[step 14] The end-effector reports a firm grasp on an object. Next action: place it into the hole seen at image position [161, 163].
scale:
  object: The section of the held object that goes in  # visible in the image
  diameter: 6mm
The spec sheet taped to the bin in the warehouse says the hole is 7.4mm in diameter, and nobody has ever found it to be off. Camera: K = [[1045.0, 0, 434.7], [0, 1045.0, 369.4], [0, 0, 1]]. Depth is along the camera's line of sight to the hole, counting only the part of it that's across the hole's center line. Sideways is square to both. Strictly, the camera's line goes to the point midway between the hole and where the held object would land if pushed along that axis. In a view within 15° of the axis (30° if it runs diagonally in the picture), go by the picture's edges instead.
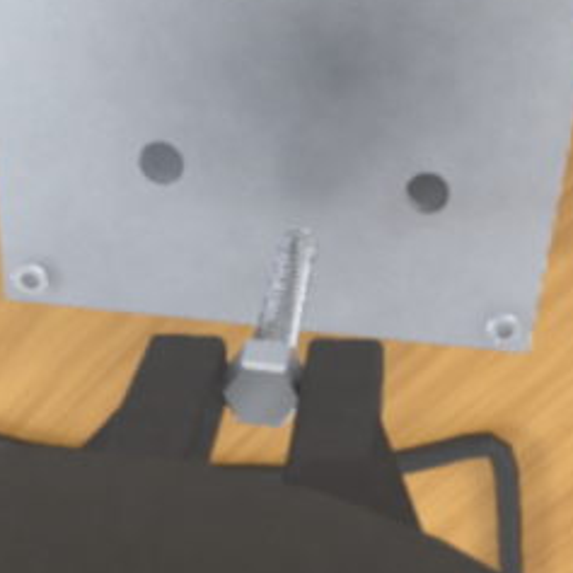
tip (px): [299, 243]
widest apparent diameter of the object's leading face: 36 px
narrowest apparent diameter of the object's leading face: 32 px
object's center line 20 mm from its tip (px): [285, 301]
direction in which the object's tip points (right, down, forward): [-0.01, -0.52, 0.85]
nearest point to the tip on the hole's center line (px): [147, 185]
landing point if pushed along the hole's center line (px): [305, 219]
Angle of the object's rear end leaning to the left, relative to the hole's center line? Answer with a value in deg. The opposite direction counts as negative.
0
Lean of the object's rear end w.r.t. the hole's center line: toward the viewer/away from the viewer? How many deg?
0°
